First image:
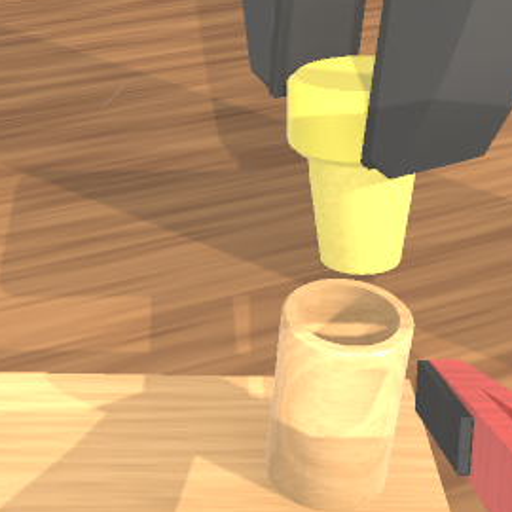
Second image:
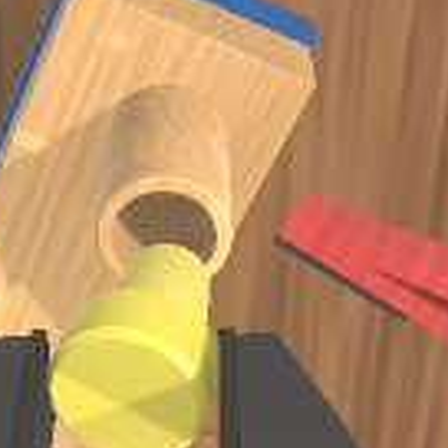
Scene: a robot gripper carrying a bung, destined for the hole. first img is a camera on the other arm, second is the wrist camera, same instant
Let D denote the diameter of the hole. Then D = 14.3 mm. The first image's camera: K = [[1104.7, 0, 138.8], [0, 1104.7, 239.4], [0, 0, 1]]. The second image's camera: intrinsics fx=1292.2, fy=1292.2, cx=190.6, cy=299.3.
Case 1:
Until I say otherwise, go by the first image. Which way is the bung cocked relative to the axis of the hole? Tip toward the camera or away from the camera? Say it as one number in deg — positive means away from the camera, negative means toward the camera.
-8

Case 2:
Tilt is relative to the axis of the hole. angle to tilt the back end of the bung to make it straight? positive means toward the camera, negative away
+8°

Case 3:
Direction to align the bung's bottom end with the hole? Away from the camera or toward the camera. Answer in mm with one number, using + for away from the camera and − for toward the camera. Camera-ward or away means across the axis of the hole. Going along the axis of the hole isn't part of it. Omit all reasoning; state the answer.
1

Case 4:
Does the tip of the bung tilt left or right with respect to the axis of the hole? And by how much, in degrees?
Right, 7°

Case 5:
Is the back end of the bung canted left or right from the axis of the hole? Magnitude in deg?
Left, 7°
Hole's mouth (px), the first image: (347, 314)
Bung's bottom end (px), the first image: (360, 257)
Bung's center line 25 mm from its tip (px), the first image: (363, 73)
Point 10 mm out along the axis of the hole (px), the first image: (356, 253)
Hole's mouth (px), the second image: (163, 237)
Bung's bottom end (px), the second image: (169, 279)
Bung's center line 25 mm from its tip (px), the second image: (124, 400)
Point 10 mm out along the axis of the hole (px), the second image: (162, 278)
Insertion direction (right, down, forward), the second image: [0.00, -0.55, 0.83]
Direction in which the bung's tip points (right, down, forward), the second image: [0.18, -0.55, 0.81]
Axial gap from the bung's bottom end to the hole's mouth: 10 mm
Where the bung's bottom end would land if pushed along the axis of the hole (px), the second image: (170, 238)
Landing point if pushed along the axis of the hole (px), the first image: (351, 318)

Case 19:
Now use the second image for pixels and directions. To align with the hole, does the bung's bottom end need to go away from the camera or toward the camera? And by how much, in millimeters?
0 mm

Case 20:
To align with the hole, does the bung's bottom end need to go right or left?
Left

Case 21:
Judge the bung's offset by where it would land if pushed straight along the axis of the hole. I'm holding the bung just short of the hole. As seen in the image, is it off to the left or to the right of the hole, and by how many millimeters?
To the right, 1 mm
